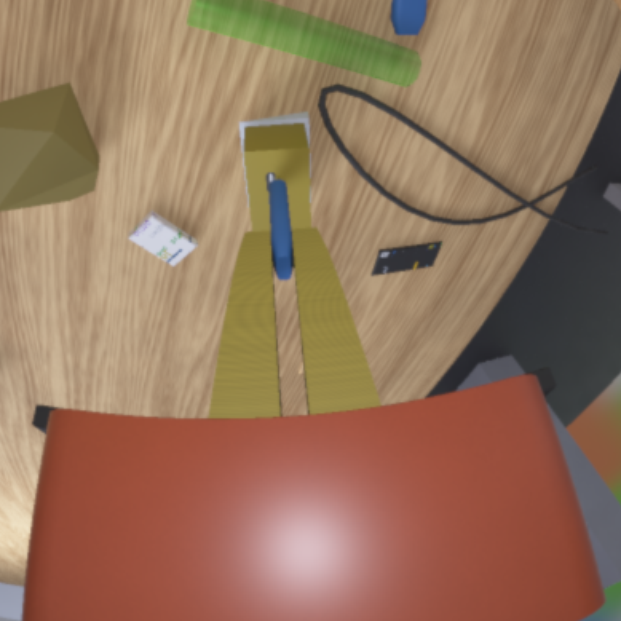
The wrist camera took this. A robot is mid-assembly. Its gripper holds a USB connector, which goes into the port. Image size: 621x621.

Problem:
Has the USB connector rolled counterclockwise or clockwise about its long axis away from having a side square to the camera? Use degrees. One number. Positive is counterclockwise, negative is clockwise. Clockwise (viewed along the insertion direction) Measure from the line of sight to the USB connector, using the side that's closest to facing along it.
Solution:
0

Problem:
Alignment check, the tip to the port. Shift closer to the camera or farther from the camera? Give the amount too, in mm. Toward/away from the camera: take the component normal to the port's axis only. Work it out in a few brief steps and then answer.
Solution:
Tip at (277, 184), port at (271, 182)
Gap along the axis ≈ 1.6 mm
Pushed straight in, it lands at (277, 182)
Its miss has a component of 0.2 px closer to the camera
Scale that way ≈ 2.25 px/mm
Offset = 0.2 / 2.25 = 0.1 mm
Answer: farther, 0.1 mm

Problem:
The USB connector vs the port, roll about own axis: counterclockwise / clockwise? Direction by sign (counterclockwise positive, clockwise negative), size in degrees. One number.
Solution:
0

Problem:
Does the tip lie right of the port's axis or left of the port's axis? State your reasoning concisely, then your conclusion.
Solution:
Tip at (277, 184), port at (271, 182)
Gap along the axis ≈ 1.6 mm
Pushed straight in, it lands at (277, 182)
Its miss has a component of 6.1 px right
Scale that way ≈ 2.74 px/mm
Offset = 6.1 / 2.74 = 2.2 mm
Answer: right

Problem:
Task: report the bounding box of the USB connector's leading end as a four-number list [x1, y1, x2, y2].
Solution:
[273, 175, 281, 193]

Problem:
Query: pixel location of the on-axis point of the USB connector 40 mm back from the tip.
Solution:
(283, 262)

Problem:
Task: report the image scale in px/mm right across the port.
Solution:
2.7
